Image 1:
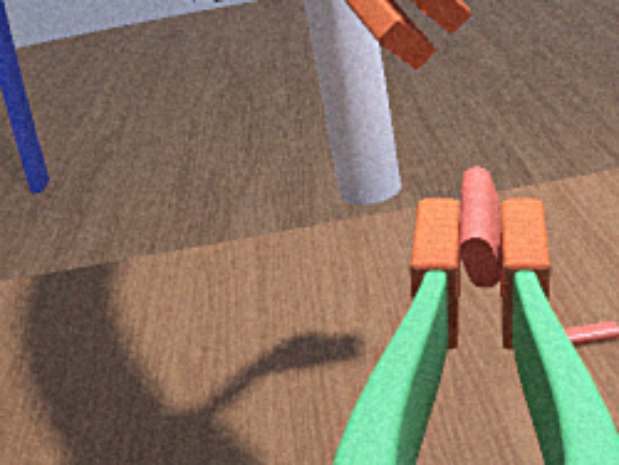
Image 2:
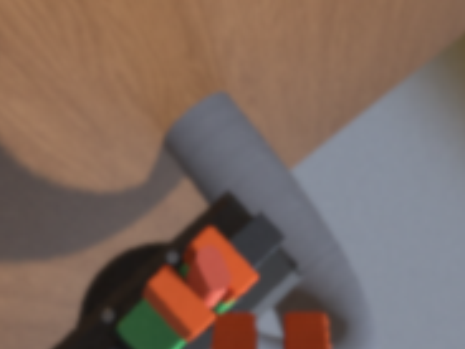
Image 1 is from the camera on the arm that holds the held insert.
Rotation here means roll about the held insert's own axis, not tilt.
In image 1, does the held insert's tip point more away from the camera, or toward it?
away
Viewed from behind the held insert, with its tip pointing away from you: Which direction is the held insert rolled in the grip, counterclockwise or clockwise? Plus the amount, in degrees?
counterclockwise, 18.6°
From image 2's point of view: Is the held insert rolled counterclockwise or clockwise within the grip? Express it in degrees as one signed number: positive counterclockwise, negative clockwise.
-18.6
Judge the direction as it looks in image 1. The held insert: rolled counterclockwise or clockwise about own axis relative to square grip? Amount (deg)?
counterclockwise, 18.6°
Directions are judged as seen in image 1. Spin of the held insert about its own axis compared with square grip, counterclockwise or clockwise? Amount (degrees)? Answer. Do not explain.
counterclockwise, 18.6°
